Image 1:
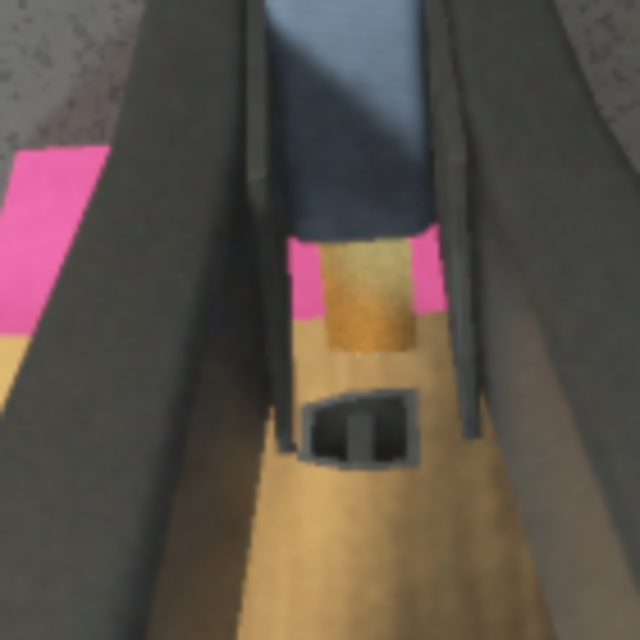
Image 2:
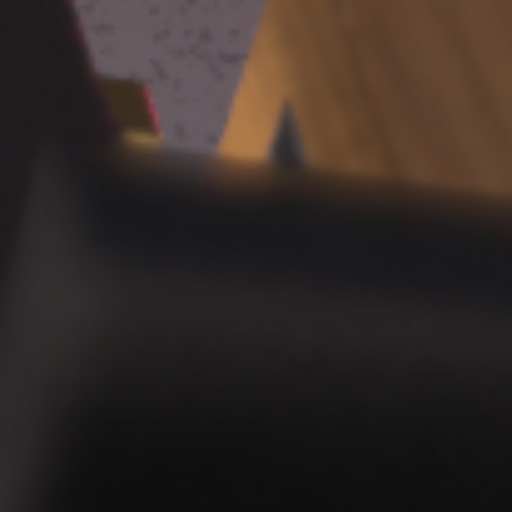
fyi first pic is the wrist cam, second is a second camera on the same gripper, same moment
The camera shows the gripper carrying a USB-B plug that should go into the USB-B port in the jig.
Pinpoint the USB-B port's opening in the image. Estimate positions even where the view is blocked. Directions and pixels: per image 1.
[359, 430]
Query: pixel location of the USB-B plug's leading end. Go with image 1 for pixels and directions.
[370, 326]
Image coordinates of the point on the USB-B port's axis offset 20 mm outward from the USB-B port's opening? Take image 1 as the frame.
[342, 233]
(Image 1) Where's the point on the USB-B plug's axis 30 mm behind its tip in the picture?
[345, 6]
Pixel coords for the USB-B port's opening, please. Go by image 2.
[280, 193]
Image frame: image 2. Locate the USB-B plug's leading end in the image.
[142, 153]
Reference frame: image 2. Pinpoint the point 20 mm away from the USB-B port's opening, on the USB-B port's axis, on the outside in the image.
[7, 155]
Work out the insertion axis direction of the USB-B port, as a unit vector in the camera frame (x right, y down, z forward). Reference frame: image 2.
[0.98, 0.14, 0.15]
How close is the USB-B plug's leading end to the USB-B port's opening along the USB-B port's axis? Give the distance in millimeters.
10.5 mm
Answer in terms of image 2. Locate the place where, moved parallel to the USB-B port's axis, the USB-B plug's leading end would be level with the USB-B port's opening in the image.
[285, 173]
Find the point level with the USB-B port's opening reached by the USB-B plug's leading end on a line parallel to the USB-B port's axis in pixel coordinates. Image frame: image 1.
[378, 427]
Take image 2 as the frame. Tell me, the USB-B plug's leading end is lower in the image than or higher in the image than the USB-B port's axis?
Higher
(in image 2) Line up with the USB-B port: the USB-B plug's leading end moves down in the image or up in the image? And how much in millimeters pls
Down, 1.5 mm
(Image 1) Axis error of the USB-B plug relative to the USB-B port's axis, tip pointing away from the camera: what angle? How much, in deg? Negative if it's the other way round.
0
